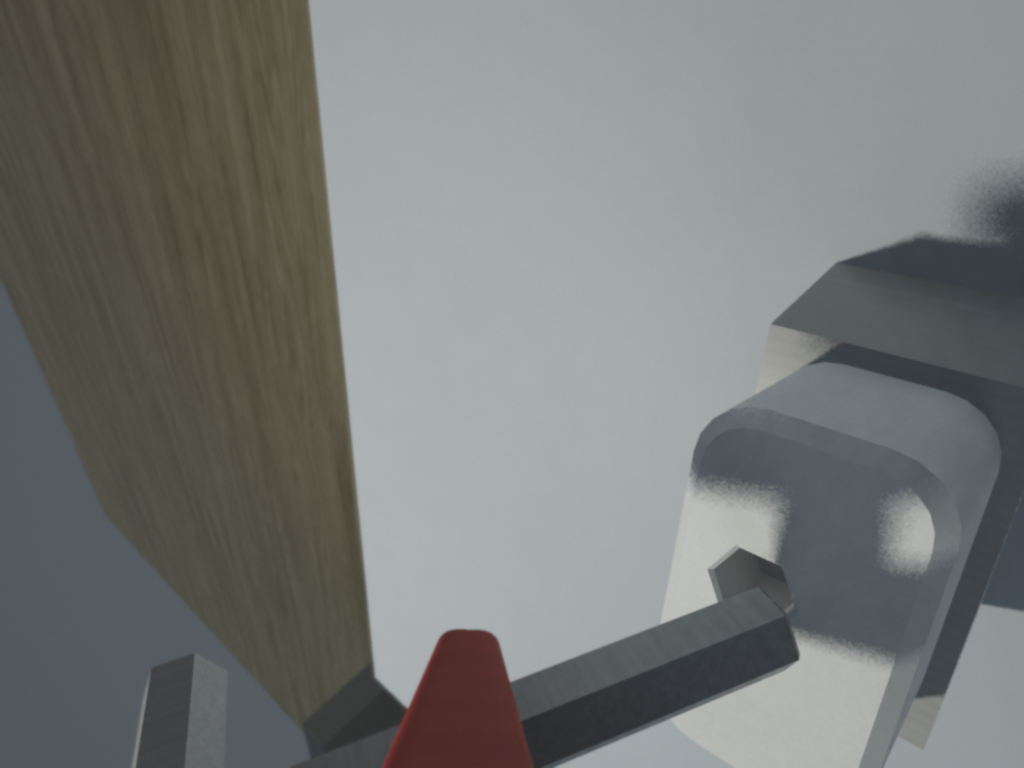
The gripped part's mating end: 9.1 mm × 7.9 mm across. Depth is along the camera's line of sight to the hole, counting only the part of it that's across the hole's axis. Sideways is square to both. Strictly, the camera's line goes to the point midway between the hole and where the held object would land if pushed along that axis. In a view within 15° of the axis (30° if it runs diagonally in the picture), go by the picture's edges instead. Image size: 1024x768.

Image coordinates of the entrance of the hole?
(751, 589)

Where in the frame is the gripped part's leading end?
(775, 627)

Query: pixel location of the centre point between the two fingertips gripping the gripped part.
(465, 723)

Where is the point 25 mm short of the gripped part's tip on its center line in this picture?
(556, 715)

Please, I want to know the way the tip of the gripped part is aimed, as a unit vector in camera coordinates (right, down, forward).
[0.94, -0.27, 0.22]

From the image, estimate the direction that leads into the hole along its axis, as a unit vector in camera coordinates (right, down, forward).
[0.65, -0.22, 0.73]

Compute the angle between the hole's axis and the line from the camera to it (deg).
36 deg

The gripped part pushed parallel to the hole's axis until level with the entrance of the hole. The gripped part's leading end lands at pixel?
(791, 607)

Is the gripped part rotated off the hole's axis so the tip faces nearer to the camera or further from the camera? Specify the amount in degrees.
Nearer, 26 deg

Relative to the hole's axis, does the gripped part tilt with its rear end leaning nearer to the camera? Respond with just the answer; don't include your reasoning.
No

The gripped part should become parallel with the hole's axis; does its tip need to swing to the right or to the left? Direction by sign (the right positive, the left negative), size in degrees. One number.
-22

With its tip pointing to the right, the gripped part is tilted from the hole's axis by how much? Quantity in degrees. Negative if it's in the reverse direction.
22

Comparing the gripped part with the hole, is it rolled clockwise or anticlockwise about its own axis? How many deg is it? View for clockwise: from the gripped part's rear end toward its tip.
Anticlockwise, 3 deg

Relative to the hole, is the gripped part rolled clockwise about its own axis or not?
No

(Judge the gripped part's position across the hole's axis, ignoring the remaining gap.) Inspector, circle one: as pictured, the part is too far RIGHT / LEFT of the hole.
Right

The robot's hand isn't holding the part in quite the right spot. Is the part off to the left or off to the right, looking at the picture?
It's off to the right.
